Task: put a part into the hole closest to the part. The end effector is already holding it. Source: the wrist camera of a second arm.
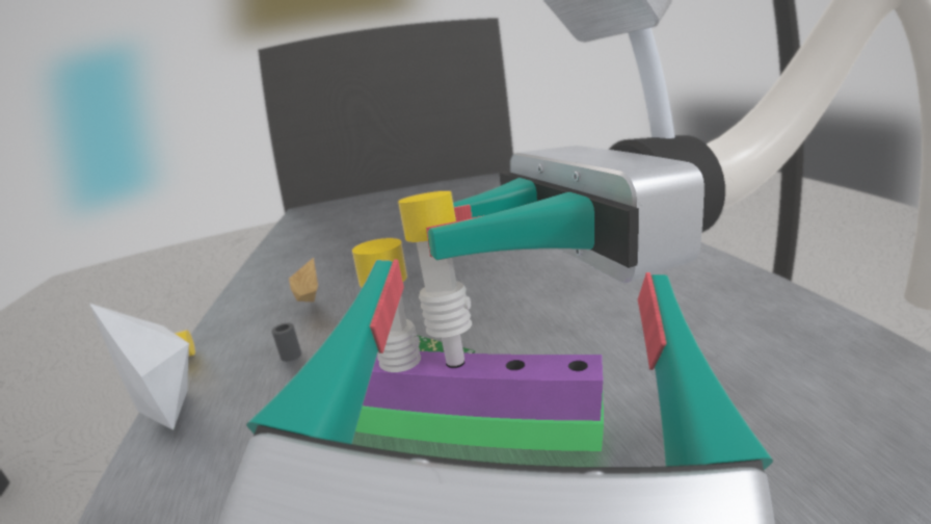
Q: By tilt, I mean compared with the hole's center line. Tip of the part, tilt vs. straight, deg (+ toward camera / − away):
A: 3.2°

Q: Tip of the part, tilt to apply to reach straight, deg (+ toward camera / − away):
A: -3.2°

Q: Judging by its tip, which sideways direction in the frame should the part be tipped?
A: Left
